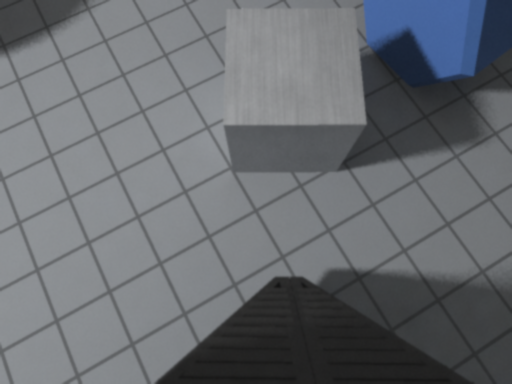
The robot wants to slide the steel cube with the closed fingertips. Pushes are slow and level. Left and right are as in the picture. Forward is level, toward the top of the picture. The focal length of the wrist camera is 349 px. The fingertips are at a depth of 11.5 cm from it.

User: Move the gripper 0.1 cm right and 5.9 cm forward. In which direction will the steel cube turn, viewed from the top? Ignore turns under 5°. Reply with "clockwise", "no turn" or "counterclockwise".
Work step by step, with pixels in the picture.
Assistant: The push goes from [288, 295] to [286, 133].
In the picture, it goes mostly up.
The center of mass is at [287, 99]. Projected to the push's height, it's at [285, 113].
The push's line passes through the center of mass.
Pushing up, through the center of mass, slides it with almost no turn.
Answer: no turn

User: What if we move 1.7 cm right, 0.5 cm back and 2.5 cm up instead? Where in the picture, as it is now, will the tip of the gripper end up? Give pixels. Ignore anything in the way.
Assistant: [362, 316]
